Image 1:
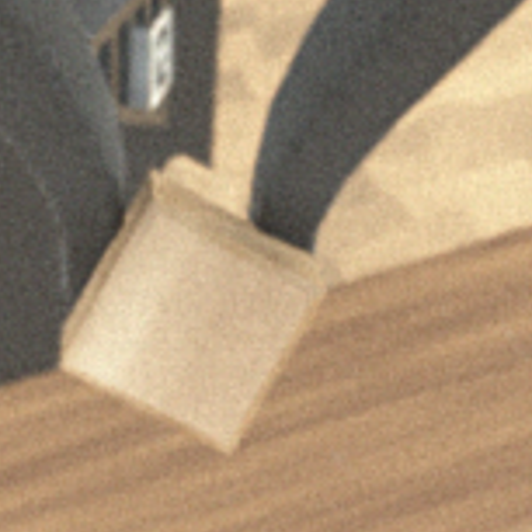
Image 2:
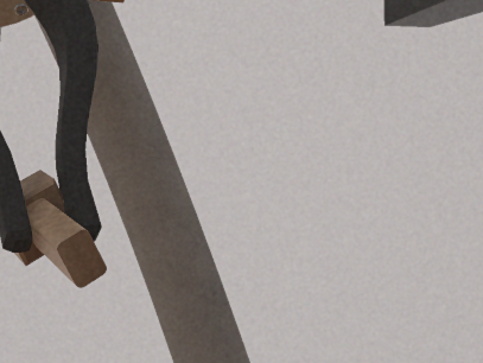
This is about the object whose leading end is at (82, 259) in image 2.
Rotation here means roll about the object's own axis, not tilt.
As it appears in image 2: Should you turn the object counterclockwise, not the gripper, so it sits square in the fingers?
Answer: no

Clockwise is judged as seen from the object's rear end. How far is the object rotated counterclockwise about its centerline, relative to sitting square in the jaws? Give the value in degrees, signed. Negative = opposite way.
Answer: -28.4

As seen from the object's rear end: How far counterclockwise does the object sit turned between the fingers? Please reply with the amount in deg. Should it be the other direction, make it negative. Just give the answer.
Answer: -28.4

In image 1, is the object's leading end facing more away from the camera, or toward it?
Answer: away
